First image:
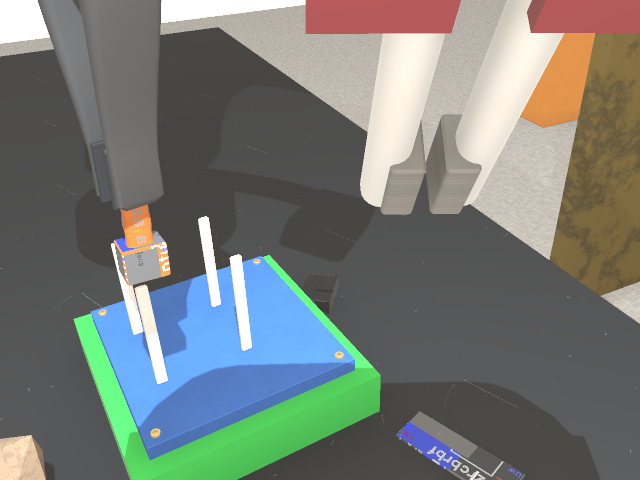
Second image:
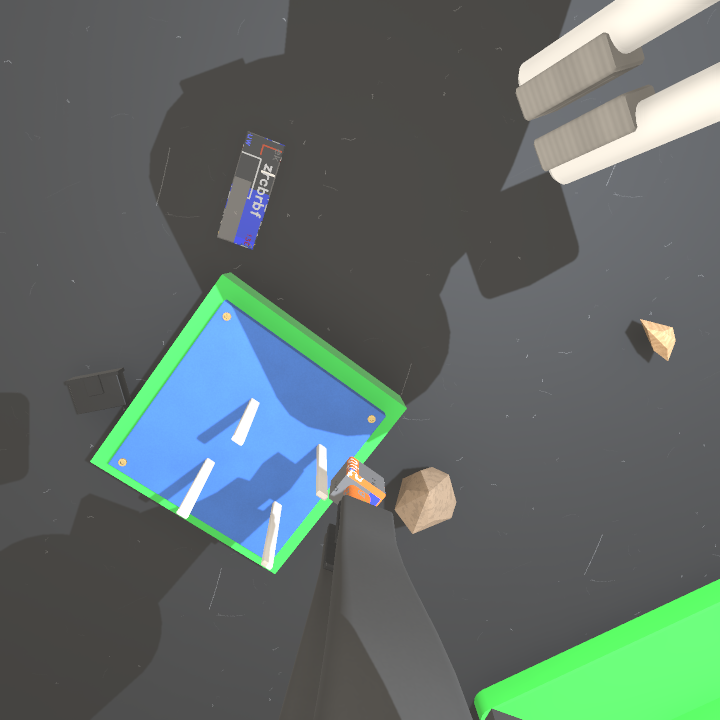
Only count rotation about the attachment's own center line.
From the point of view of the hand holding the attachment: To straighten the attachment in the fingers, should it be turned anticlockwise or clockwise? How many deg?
anticlockwise, 14°
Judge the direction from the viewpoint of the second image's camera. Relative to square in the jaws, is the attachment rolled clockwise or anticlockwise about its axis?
clockwise
